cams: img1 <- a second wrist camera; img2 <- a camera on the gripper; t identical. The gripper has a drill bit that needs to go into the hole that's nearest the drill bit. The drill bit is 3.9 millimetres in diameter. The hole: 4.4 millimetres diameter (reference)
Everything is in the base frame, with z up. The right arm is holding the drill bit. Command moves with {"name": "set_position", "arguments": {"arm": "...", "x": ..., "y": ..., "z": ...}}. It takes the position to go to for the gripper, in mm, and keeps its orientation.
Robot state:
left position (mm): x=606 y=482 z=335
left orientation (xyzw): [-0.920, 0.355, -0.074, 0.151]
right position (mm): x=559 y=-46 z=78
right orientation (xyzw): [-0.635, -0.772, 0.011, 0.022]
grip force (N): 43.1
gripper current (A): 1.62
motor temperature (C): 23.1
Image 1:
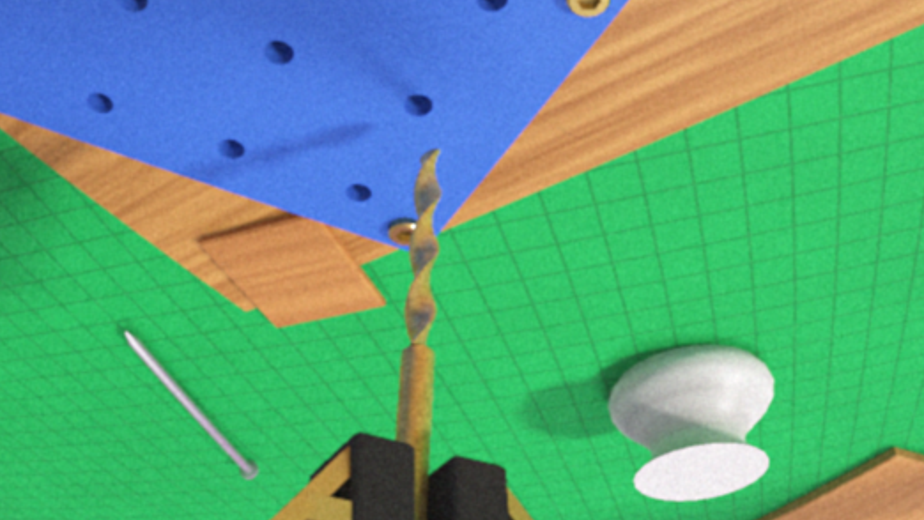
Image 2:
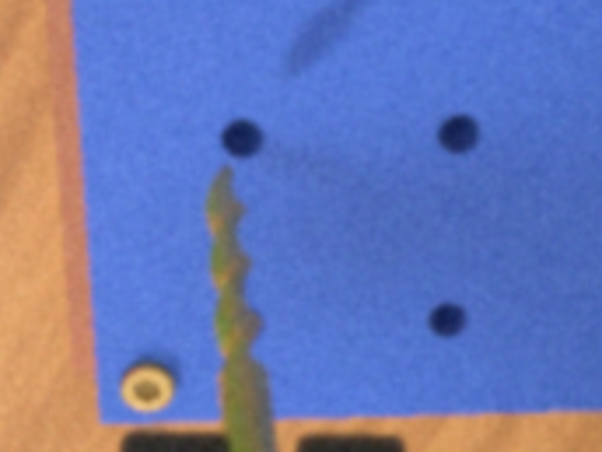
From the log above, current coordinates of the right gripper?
x=559 y=-46 z=78
